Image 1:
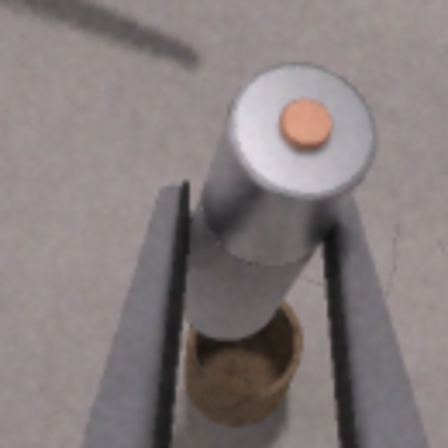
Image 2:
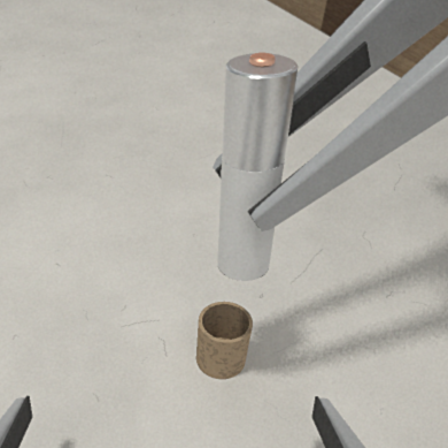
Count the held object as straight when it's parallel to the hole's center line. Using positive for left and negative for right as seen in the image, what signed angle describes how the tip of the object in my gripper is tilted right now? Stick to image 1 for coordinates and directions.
5°
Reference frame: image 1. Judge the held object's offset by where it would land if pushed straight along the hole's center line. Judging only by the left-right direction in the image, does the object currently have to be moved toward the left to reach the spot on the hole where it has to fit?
No
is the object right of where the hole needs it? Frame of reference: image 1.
no
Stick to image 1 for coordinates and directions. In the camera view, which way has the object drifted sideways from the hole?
To the left
